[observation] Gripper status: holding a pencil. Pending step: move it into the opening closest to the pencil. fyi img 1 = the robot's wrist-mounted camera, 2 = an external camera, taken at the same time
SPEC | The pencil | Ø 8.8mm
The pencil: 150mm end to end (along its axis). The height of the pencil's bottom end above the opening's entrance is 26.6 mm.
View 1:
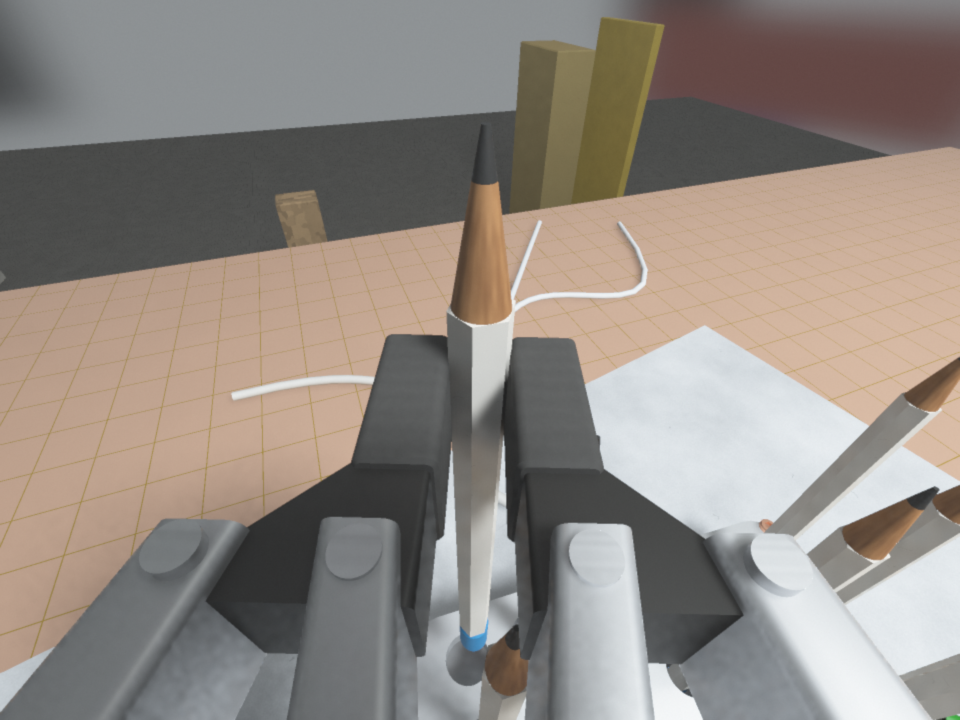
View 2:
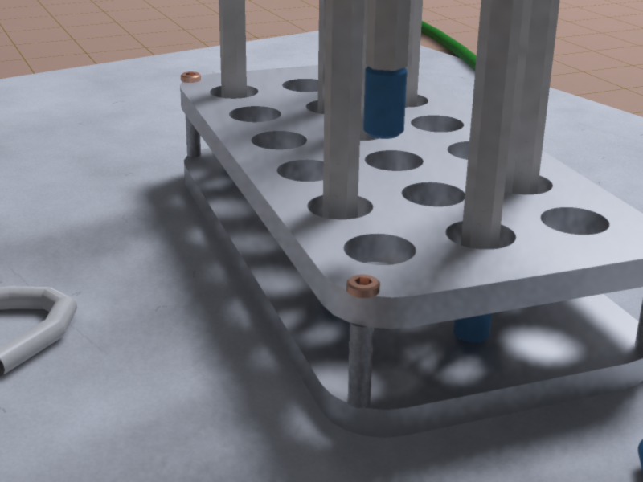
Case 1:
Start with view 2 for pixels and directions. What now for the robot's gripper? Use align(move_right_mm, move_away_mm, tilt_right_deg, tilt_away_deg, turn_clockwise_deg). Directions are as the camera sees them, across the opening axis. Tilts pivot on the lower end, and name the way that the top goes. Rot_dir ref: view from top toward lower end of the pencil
align(0.3, -1.8, 0, 0, 0)
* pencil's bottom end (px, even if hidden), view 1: [473, 636]
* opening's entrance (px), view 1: [468, 658]
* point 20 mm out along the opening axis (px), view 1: [467, 642]
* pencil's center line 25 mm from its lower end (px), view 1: [474, 609]
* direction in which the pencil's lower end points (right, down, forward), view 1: [-0.01, 0.74, 0.67]
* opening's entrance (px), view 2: [379, 248]
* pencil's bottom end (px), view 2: [383, 133]
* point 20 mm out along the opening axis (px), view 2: [383, 165]
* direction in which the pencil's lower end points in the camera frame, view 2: [-0.01, 0.90, 0.43]
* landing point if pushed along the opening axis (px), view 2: [378, 245]
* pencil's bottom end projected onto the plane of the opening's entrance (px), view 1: [472, 658]

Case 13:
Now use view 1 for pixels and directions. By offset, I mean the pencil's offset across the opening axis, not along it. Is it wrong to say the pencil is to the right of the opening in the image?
No
